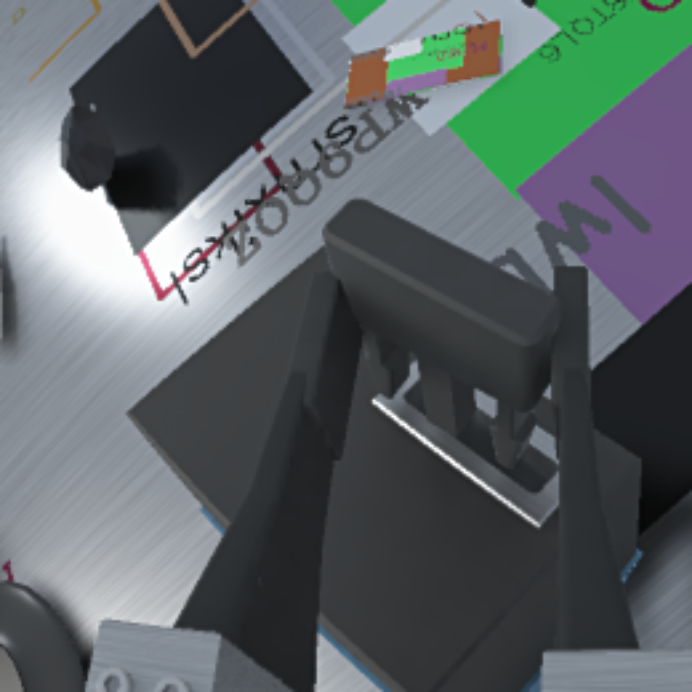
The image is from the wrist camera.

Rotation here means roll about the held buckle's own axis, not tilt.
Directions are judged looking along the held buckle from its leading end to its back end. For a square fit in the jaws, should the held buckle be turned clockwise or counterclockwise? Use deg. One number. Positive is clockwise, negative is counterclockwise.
+29
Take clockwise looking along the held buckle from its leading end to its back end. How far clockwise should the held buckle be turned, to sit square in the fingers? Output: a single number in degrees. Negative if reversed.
+29
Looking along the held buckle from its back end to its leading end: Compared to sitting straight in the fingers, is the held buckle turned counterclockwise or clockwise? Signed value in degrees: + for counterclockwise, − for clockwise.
-29
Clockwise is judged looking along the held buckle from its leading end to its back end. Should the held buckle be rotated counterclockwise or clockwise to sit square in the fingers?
Clockwise
